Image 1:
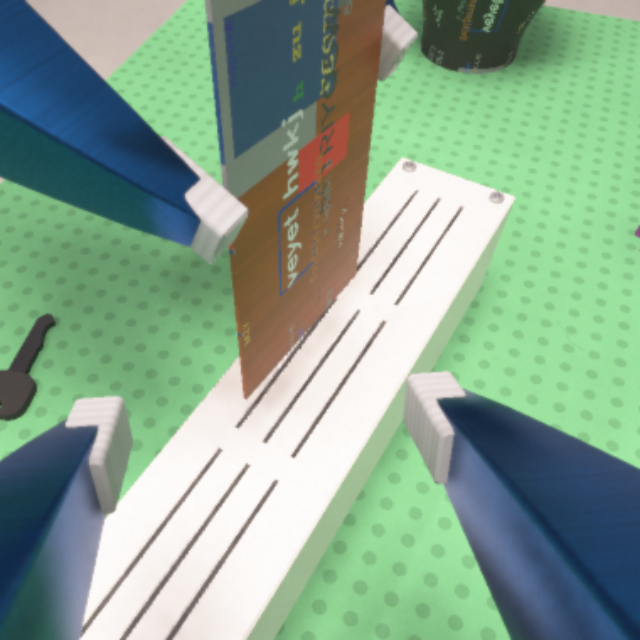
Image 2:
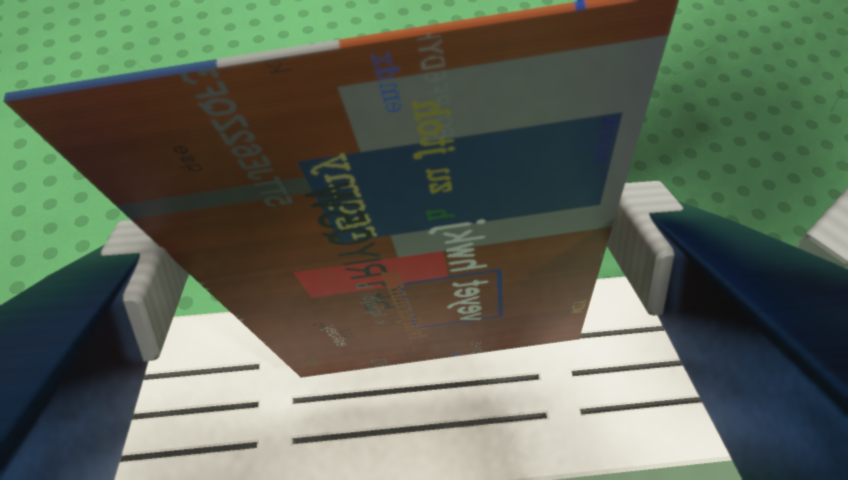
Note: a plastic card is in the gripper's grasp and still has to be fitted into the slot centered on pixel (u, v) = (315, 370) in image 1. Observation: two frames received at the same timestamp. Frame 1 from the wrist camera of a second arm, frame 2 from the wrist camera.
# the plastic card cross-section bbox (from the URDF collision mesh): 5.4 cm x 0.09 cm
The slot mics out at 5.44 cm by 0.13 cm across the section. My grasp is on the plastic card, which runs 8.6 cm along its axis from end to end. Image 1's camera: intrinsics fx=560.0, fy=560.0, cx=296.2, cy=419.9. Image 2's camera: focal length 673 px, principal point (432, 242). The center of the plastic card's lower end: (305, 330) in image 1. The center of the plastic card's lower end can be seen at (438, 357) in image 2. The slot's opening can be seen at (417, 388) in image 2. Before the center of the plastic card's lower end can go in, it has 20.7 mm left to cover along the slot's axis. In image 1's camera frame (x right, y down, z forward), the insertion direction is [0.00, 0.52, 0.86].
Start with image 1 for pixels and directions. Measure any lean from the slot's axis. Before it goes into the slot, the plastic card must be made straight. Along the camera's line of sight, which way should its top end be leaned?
Toward the camera
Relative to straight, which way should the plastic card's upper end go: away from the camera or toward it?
Its upper end should go toward the camera.
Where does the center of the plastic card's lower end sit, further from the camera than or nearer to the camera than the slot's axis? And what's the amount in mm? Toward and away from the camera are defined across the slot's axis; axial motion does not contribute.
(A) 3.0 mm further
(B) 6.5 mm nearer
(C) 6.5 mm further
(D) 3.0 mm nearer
D
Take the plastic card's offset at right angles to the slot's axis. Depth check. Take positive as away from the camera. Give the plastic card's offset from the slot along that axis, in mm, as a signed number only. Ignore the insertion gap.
-3.0
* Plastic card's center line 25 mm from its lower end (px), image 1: (308, 243)
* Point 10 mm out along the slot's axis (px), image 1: (316, 348)
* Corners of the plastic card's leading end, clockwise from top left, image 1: (351, 277), (354, 278), (250, 396), (247, 395)
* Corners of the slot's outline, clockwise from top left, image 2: (297, 397), (534, 373), (535, 379), (297, 402)
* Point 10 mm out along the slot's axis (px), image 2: (417, 372)
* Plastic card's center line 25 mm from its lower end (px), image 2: (423, 312)
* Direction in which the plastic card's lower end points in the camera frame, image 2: [0.10, 0.44, 0.89]
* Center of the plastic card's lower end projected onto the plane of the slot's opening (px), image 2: (436, 391)
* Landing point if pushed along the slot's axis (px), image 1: (304, 378)
